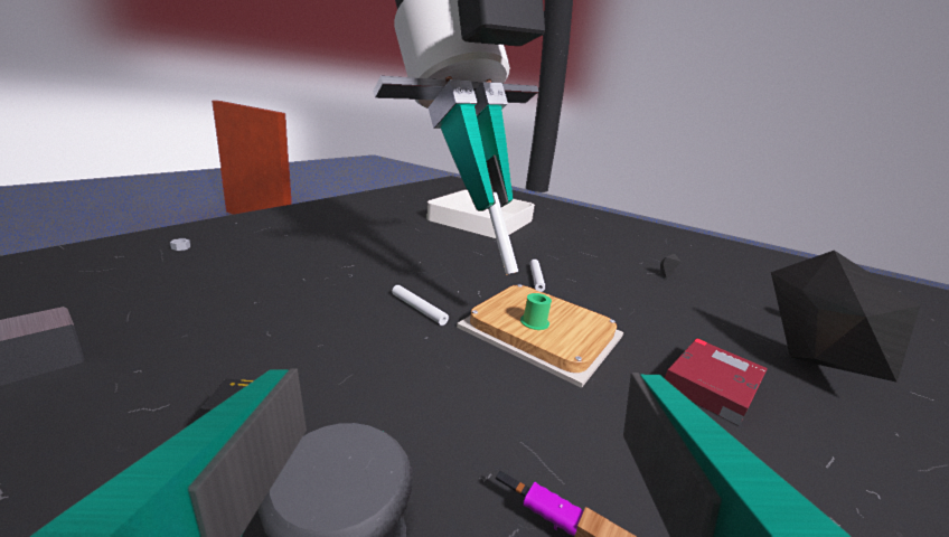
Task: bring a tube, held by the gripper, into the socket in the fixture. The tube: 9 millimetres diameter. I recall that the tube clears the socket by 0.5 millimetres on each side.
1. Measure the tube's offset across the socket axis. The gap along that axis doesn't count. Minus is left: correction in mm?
22.2 mm
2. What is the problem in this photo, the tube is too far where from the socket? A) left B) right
A
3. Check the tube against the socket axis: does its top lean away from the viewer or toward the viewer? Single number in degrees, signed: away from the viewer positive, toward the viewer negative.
24
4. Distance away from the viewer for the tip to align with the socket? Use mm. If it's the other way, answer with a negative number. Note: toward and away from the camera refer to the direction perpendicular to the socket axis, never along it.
-4.6
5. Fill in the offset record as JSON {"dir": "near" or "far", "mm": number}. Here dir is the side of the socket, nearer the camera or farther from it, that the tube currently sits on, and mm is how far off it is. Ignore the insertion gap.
{"dir": "far", "mm": 4.6}
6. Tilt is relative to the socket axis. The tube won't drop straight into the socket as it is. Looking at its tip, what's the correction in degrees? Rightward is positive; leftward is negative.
-25°
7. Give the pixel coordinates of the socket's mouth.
(539, 298)
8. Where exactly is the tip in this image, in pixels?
(512, 272)
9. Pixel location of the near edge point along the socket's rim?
(539, 301)
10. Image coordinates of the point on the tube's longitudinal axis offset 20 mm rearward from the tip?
(504, 246)
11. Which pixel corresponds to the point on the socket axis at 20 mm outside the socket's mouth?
(544, 272)
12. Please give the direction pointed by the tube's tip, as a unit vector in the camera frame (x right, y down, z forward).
[0.26, 0.96, -0.07]
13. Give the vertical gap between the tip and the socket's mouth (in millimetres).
13.9
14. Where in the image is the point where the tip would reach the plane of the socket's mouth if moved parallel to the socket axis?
(509, 290)
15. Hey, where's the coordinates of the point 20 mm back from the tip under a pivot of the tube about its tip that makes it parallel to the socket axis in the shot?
(516, 246)
